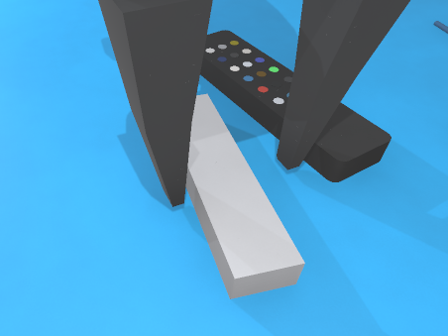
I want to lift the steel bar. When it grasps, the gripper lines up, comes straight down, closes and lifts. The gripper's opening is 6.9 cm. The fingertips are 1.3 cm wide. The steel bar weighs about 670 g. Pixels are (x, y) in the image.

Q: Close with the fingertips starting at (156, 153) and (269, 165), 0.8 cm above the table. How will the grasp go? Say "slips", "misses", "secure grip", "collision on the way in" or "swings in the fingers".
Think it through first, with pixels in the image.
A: Way in: clear.
The fingers overlap it by 1.1 cm from their tips.
Width at the pads: 4.1 cm
Once gripped, the pads press on it about 20° from head-on.
Weight: about 670 g
Center of mass: (216, 176), 1.8 cm horizontally from the middle of where it's gripped
That's more twist than the pads can resist.
Answer: swings in the fingers
